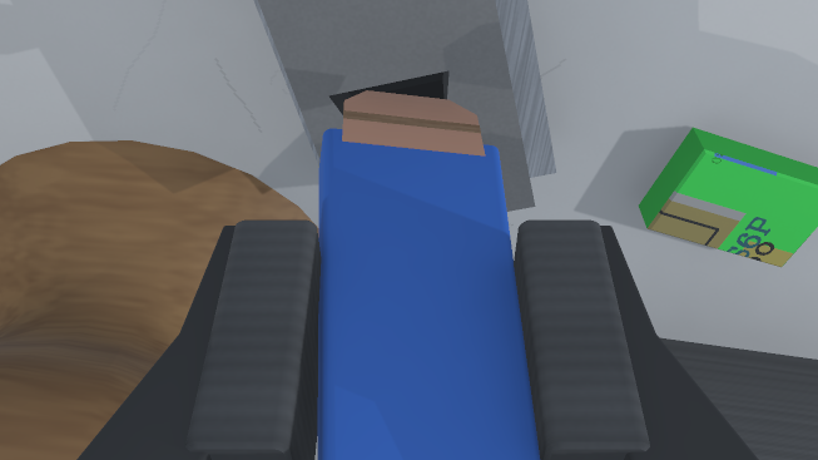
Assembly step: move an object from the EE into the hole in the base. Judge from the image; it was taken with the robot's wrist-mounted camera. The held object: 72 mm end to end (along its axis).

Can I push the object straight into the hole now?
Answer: Not yet. Tilt the object's back end 2 degrees left, pivoting on its tip. Twist it 23 degrees counterclockwise, as seen from its back end. Move the object 1.8 mm left and 5.2 mm farther from the camera. Then guide it straight in.
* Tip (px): [405, 110]
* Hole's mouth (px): [395, 106]
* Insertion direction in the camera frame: [-0.01, -0.58, 0.81]
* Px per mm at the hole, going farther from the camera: 4.5
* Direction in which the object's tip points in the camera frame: [-0.05, -0.57, 0.82]
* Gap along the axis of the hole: 9.1 mm
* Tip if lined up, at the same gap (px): [394, 135]
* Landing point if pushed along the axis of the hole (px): [405, 83]
